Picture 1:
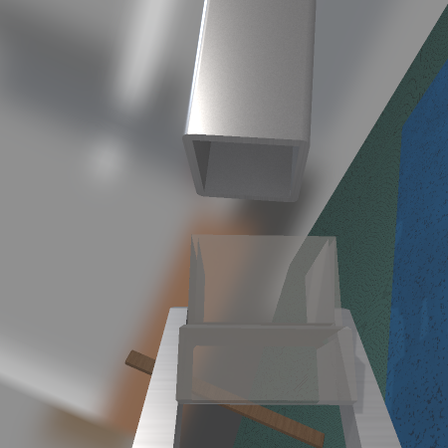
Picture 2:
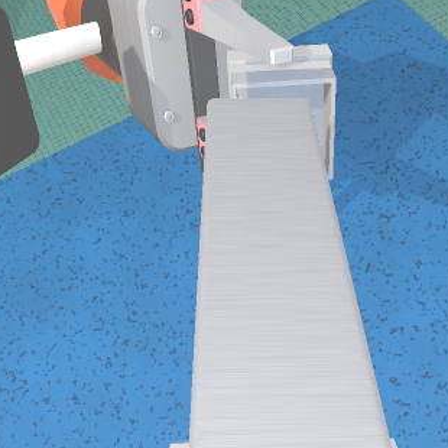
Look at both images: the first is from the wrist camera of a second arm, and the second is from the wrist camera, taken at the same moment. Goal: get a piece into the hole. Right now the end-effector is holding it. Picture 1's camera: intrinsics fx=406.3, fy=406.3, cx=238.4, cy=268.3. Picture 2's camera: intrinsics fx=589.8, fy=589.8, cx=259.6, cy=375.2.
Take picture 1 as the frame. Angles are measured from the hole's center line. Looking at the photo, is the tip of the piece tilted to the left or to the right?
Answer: To the left.
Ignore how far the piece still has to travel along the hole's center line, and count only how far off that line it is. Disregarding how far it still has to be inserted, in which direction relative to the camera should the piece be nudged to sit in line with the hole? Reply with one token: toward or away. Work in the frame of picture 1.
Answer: away
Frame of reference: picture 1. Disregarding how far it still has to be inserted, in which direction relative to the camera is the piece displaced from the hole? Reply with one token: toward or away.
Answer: toward
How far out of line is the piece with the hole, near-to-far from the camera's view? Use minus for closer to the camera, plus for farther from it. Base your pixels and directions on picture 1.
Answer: -9.6 mm
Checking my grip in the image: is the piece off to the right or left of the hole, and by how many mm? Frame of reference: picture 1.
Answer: Left, 3.2 mm
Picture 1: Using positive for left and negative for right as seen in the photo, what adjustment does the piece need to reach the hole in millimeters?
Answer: -3.2 mm
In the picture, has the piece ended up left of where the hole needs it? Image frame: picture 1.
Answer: Yes
